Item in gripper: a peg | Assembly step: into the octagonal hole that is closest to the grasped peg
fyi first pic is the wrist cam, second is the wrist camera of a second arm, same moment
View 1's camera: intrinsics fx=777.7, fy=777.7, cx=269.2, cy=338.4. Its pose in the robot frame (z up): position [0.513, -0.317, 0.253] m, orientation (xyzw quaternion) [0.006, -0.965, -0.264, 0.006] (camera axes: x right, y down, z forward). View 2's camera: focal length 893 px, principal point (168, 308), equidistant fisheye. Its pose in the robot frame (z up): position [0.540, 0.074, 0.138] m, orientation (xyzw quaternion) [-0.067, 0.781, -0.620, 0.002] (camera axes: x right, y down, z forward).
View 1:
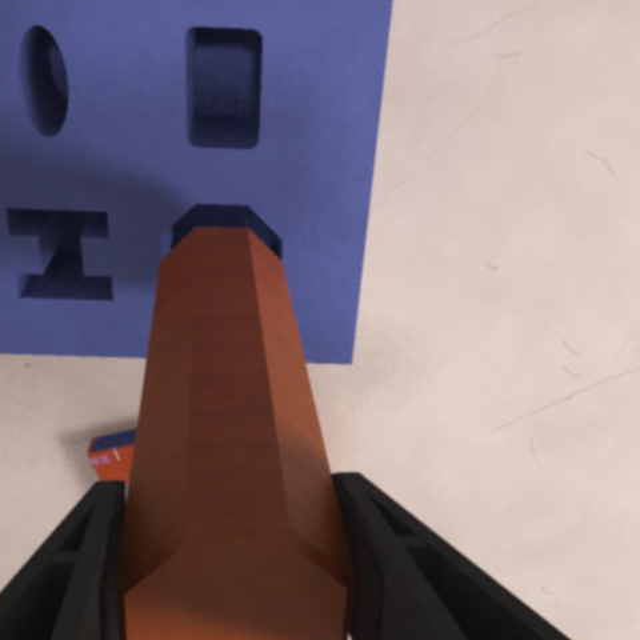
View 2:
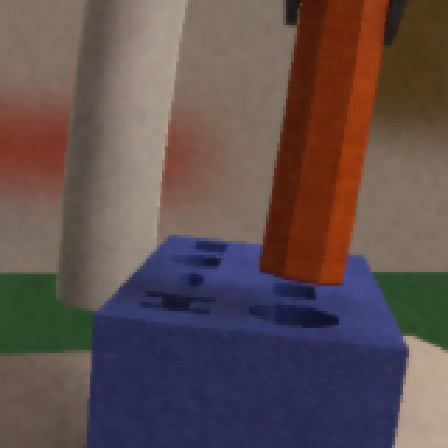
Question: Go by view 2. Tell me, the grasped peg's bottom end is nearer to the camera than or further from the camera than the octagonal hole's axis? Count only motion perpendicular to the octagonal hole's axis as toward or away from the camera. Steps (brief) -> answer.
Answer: View 2: leading end at (299, 277), octagonal hole at (294, 315)
View 1: leading end at (221, 282), octagonal hole at (221, 261)
Let g be the gap along the axis, d the offset away from view 2's camera, and s the offset to the right in view 2
s ≈ 0.5 mm
In view 2 it looks 13.4 mm out along the axis: 0.97 g + 0.22 d = 13.4
In view 1 it looks 5.0 mm out along the axis: 0.42 g - 0.9 d - 0.05 s = 5.0
Solving: g = 13.6 mm, d = 0.8 mm
Final answer: Further
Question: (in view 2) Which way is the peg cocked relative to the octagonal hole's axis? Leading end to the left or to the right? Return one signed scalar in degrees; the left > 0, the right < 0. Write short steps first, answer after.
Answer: Leading end at (299, 277)
50 mm back along its center line: (323, 134)
If it were straight, that would be at (315, 133)
The difference has a component of 8.9 px to the right
At about 2.92 px/mm, that's 8.9 / 2.92 = 3.0 mm
Its rear end leans asin(3.0 / 50) = 3° that way, so its leading end points to the left
Final answer: 3
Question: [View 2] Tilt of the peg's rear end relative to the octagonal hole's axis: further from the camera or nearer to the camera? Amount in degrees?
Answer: 3 degrees further
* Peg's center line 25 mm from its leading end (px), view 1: (223, 327)
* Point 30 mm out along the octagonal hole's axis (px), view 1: (215, 317)
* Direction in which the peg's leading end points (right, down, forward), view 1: [-0.07, -0.46, 0.88]
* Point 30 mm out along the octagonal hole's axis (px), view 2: (303, 230)
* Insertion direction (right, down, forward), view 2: [-0.08, 0.97, 0.23]
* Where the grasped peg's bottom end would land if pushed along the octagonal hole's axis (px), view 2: (295, 315)
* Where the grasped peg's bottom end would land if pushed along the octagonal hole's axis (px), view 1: (223, 259)
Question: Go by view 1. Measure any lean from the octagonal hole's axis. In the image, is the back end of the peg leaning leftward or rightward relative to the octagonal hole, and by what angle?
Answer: Rightward, 3°
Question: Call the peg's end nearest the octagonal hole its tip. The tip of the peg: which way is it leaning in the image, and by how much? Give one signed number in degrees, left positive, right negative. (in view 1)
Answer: 3°
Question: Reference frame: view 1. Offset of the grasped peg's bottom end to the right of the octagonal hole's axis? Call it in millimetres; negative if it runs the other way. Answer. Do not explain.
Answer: 0.5
